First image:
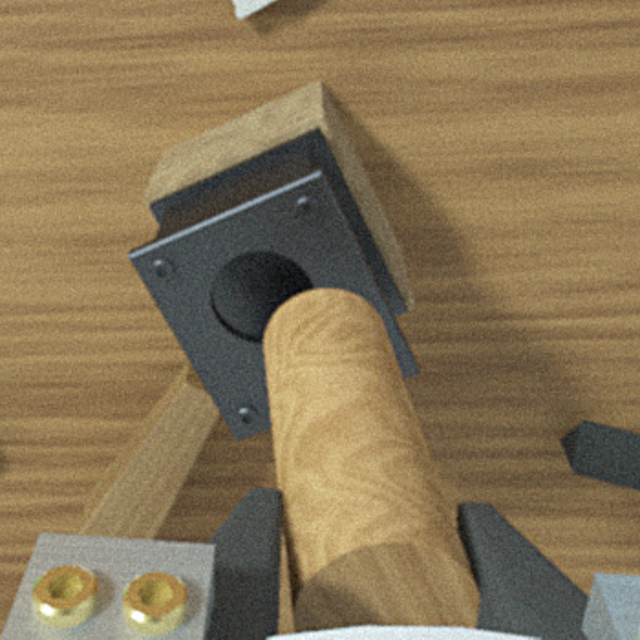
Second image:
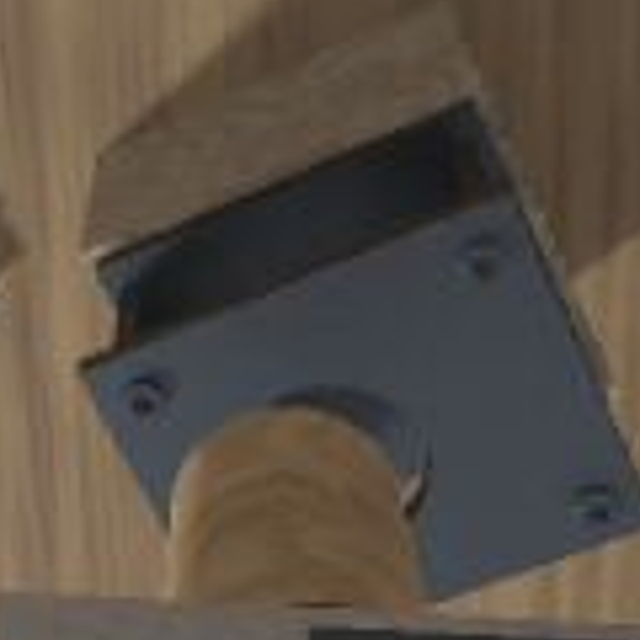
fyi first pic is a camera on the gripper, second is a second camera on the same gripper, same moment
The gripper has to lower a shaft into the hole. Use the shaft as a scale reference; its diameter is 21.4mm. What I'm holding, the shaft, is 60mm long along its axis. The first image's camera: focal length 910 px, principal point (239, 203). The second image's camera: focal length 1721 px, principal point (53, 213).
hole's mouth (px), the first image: (262, 298)
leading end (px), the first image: (325, 343)
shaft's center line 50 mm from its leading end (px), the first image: (372, 552)
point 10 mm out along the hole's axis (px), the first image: (259, 322)
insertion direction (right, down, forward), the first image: [0.07, -0.38, 0.92]
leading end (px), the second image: (286, 512)
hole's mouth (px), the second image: (330, 472)
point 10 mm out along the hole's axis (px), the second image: (335, 522)
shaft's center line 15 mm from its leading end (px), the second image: (292, 594)
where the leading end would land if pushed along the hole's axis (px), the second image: (277, 372)
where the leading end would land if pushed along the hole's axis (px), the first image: (322, 273)
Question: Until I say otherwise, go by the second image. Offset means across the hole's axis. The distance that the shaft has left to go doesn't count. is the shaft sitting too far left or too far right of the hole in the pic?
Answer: too far left
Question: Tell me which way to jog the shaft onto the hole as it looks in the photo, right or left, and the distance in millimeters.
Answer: Right, 4.7 millimeters
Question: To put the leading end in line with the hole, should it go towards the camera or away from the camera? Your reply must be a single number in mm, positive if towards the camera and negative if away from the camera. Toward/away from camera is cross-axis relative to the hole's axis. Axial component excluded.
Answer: -12.8
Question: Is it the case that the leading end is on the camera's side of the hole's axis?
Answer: yes
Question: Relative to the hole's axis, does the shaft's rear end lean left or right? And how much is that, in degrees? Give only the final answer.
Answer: right, 1°
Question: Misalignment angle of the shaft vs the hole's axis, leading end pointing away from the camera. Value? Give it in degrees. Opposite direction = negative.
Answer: +6
